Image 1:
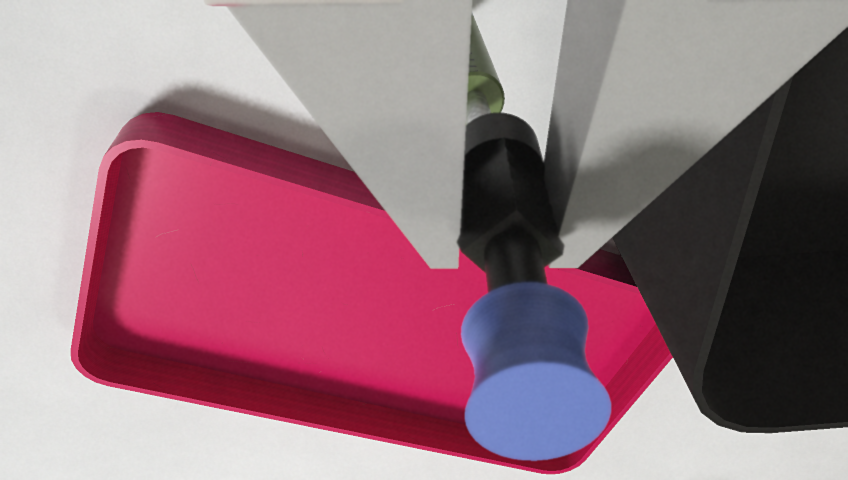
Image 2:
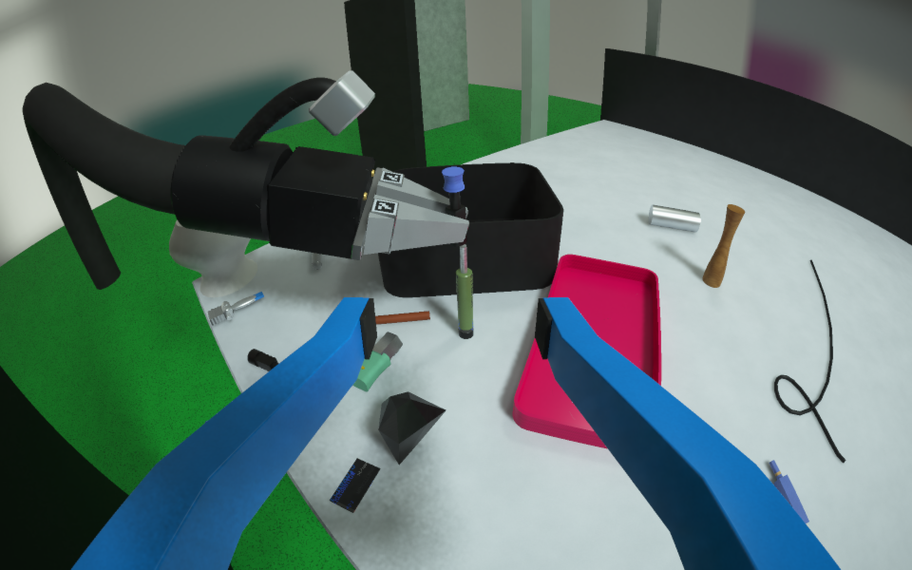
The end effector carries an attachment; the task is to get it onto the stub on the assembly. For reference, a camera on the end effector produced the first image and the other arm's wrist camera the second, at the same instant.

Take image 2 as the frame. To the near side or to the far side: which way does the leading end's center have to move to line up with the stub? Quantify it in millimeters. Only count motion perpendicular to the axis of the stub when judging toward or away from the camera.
0.0 mm
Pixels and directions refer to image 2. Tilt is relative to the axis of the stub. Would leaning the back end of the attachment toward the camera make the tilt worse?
Yes
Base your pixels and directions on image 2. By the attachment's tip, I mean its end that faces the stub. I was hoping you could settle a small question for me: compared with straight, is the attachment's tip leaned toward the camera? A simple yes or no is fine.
No
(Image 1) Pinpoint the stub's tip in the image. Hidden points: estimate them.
[490, 157]
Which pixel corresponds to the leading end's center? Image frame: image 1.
[495, 151]
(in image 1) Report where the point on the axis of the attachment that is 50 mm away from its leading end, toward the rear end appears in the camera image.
[530, 367]
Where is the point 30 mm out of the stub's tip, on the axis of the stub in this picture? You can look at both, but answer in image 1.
[522, 260]
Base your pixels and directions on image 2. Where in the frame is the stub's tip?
[463, 246]
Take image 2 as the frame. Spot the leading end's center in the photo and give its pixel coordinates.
[457, 240]
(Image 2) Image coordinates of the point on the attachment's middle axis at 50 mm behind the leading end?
[453, 180]
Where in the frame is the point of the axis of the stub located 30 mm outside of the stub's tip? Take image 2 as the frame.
[461, 209]
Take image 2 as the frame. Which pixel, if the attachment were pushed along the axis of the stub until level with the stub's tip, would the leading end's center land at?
[457, 246]
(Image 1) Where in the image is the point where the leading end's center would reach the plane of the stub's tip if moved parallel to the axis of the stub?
[491, 138]
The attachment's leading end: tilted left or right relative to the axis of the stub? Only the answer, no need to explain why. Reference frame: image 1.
right
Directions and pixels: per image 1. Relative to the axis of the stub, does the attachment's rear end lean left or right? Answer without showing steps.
left
